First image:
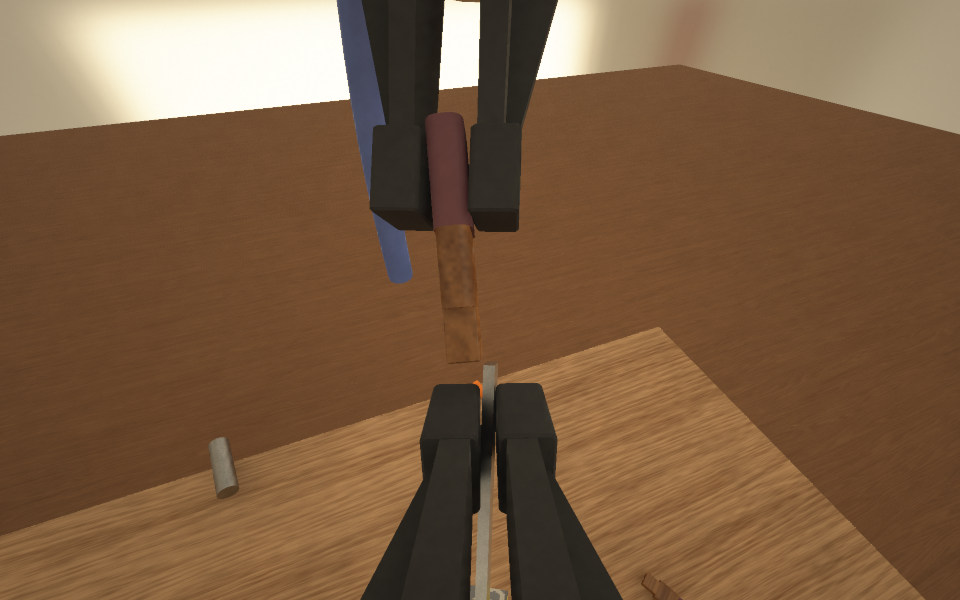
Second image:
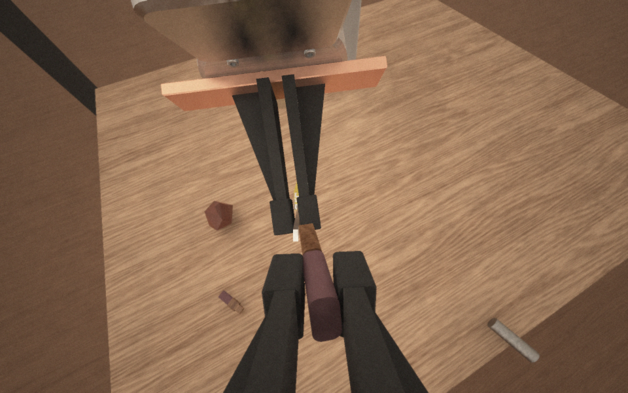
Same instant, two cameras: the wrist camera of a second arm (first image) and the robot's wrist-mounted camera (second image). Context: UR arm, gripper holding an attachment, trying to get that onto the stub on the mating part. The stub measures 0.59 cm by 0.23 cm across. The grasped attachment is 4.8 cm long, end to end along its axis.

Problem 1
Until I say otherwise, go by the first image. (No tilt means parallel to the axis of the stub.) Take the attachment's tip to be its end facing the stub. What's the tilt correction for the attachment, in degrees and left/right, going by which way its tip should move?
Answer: 7.0° left
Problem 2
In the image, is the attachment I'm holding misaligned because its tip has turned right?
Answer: Yes
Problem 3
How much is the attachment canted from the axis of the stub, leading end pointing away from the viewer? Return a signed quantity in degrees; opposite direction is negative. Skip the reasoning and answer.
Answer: -0.8
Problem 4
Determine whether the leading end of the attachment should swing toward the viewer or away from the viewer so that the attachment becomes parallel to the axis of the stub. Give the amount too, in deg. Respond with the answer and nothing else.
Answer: 0.8 degrees away
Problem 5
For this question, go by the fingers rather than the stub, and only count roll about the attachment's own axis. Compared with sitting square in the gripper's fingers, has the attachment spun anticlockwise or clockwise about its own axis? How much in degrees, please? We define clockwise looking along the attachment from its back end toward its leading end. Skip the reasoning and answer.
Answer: 3.8 degrees anticlockwise
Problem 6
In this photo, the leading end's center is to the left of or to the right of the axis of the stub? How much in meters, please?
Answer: 0.005 m left
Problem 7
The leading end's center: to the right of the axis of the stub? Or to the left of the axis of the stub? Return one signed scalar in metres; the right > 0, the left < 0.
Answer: -0.005
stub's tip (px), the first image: (491, 363)
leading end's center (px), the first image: (465, 359)
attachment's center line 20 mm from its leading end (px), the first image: (457, 264)
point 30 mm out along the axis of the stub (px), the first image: (496, 219)
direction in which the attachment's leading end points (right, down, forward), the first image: [0.08, 1.00, -0.03]
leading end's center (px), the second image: (306, 234)
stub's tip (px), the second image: (295, 235)
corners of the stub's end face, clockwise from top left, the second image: (292, 229), (298, 229), (298, 241), (293, 241)
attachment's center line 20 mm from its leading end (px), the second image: (312, 258)
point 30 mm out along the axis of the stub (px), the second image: (288, 277)
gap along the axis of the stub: 0.001 m
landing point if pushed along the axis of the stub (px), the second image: (306, 233)
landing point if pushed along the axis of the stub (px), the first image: (465, 362)
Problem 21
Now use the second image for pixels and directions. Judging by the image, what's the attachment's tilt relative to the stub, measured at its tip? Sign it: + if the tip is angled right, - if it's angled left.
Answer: -6.9°
